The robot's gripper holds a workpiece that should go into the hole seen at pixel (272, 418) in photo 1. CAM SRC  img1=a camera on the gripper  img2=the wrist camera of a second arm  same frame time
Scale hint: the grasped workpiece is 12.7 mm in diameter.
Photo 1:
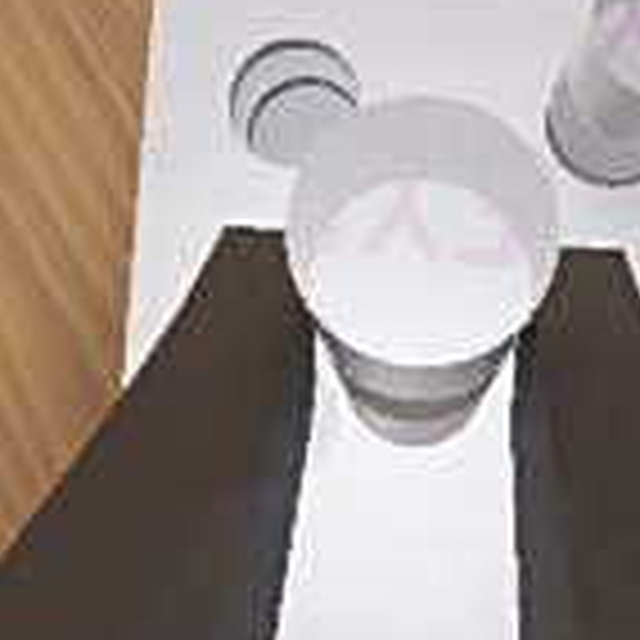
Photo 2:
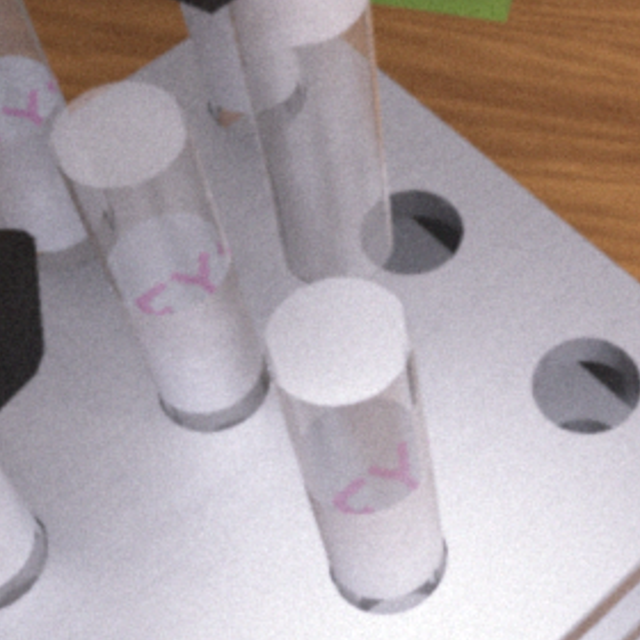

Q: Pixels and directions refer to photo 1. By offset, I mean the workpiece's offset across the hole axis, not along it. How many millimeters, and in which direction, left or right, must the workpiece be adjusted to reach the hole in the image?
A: 14.0 mm, left

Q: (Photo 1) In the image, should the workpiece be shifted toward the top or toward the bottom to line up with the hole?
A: Toward the bottom

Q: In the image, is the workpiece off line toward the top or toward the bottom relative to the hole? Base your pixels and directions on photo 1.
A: Toward the top

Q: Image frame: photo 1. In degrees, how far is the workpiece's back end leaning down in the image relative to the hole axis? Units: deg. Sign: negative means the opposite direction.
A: -3.0

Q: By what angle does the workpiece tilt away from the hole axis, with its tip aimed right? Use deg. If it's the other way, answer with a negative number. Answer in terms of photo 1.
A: -0.2
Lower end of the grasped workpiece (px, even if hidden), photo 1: (414, 378)
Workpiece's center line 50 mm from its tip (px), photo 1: (417, 316)
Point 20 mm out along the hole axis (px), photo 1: (256, 416)
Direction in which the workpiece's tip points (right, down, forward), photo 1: [0.06, 0.15, 0.99]
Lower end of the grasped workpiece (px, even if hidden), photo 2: (337, 246)
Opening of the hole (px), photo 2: (411, 231)
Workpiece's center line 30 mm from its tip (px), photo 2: (312, 82)
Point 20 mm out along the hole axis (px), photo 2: (398, 133)
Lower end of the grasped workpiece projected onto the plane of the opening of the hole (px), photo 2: (352, 316)
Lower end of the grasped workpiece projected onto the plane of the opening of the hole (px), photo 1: (414, 383)

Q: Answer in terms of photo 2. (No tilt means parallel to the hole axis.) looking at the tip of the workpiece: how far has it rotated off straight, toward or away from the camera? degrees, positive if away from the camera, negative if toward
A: +2.5°
